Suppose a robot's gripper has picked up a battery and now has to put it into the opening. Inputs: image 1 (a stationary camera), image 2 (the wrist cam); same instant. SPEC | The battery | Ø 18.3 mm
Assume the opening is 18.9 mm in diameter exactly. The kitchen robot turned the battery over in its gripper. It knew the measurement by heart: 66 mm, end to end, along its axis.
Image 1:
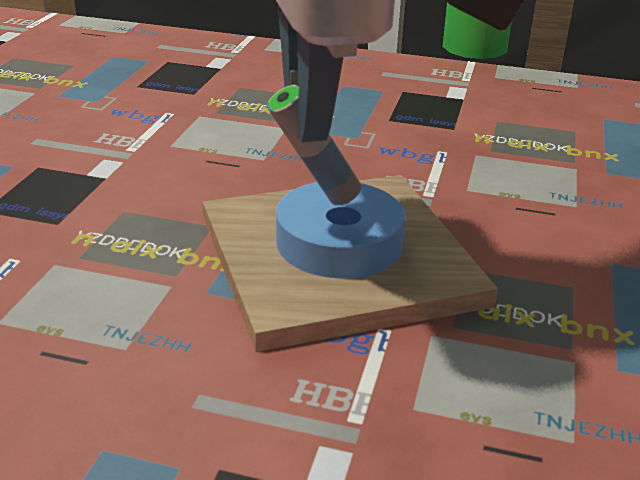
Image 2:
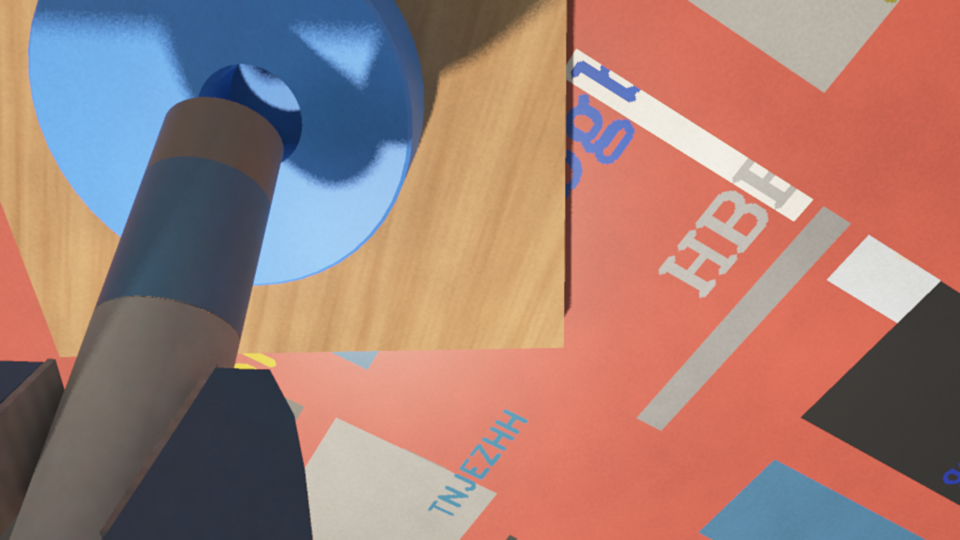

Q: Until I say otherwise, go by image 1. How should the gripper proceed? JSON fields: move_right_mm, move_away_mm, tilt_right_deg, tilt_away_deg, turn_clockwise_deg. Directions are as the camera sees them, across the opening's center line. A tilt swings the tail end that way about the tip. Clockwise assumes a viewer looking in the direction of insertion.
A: {"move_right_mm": -0.6, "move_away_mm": 0.8, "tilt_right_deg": 29, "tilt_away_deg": 12, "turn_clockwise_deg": 0}
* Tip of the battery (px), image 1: (345, 193)
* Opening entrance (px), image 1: (343, 215)
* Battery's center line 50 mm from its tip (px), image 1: (299, 121)
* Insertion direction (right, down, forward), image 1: [-0.03, 0.84, 0.54]
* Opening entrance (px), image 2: (249, 118)
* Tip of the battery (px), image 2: (225, 138)
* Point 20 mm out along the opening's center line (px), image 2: (205, 150)
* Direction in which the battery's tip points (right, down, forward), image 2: [0.02, -0.84, 0.54]
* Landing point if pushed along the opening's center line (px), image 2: (254, 116)
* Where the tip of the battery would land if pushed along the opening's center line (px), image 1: (344, 216)
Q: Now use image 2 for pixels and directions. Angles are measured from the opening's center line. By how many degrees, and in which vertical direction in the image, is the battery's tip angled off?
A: 31° up
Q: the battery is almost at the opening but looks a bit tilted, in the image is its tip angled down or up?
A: its tip is angled up.
